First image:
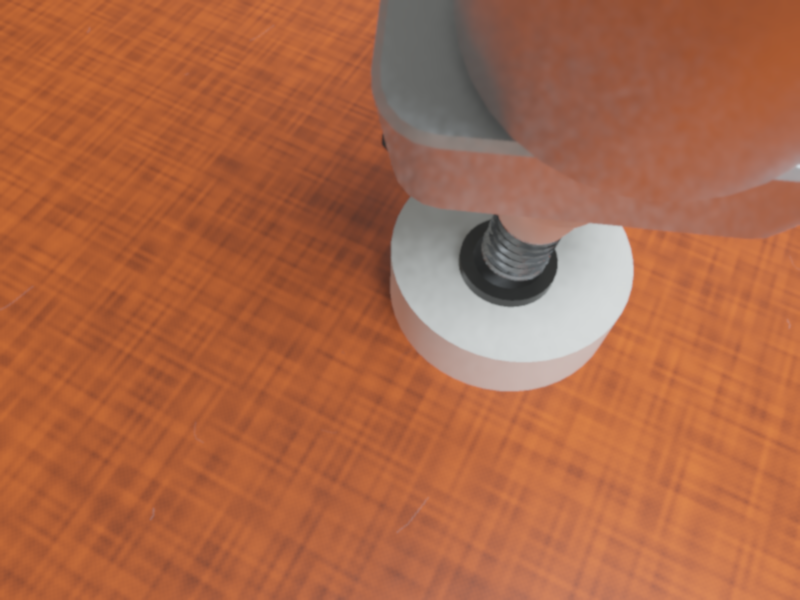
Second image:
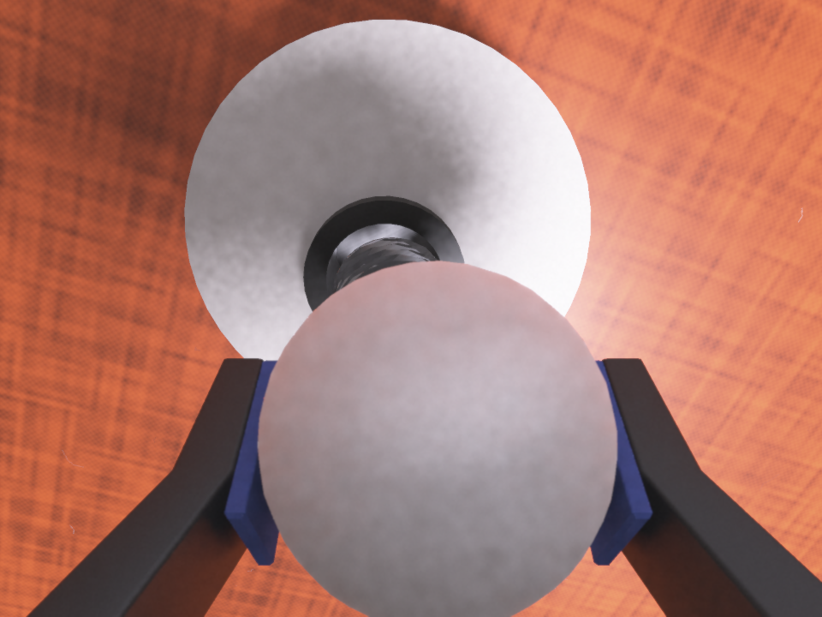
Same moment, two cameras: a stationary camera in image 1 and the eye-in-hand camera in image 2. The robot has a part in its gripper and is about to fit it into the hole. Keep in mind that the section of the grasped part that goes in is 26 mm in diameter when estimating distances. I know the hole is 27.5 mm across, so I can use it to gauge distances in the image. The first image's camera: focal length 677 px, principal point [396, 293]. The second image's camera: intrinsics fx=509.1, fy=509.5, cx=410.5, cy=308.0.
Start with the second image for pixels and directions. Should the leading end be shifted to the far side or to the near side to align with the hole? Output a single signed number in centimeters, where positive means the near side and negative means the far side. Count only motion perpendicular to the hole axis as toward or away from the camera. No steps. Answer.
+0.06
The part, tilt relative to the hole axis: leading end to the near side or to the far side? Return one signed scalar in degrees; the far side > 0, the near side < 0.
+1
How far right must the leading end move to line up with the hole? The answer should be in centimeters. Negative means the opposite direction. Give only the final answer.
-0.09
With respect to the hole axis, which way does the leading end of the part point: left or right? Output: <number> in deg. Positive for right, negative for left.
-6
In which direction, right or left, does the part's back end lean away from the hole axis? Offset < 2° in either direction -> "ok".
right
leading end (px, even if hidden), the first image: [513, 253]
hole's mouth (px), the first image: [509, 257]
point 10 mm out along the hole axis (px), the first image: [513, 243]
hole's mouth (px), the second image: [385, 281]
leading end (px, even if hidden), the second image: [389, 290]
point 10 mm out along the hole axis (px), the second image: [385, 297]
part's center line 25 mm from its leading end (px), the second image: [404, 337]
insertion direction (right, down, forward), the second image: [-0.04, -0.39, 0.92]
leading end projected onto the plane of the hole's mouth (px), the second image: [389, 284]
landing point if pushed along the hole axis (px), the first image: [511, 259]
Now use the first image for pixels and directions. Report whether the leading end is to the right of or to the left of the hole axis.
right
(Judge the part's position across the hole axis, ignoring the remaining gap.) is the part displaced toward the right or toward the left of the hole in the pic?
toward the right
